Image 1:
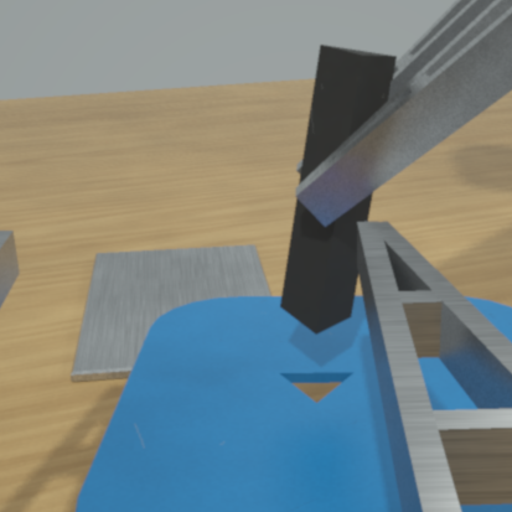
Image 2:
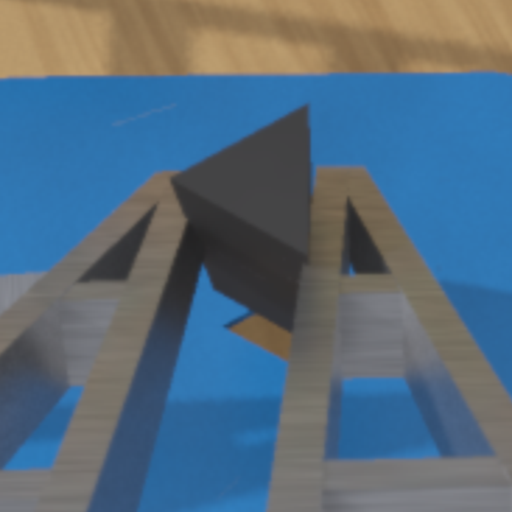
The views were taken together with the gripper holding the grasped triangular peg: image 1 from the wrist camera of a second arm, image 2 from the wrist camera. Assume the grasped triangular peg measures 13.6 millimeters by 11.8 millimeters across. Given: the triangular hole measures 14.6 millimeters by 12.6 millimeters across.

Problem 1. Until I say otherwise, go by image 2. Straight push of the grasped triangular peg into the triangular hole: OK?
Not yet. Tilt the grasped triangular peg's back end 9 deg to the far side, pivoting on its tip. Then slide it straight in.
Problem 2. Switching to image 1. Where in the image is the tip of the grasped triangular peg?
[315, 319]
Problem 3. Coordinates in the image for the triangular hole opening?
[316, 382]
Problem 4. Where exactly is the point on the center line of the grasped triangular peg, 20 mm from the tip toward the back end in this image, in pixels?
[332, 215]
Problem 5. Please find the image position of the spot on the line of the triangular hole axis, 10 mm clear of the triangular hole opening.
[316, 333]
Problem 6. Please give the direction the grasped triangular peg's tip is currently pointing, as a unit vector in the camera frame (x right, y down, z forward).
[-0.15, 0.95, 0.26]
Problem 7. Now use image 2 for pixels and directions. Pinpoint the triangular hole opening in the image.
[288, 325]
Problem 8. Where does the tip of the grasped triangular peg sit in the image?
[280, 289]
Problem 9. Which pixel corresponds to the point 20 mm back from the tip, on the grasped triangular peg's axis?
[274, 252]
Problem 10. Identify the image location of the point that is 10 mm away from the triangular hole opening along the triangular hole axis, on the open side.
[283, 298]
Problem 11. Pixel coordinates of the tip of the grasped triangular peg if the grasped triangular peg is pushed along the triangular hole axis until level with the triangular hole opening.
[287, 324]
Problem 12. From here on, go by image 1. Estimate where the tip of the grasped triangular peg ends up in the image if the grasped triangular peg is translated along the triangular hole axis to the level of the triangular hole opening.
[316, 382]
